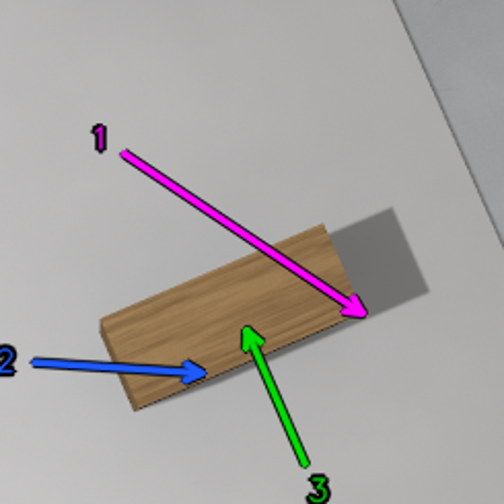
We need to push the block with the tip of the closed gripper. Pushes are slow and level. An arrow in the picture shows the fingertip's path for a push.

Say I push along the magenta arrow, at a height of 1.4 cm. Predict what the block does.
It slides, and turns clockwise by about 40° (seen from above).
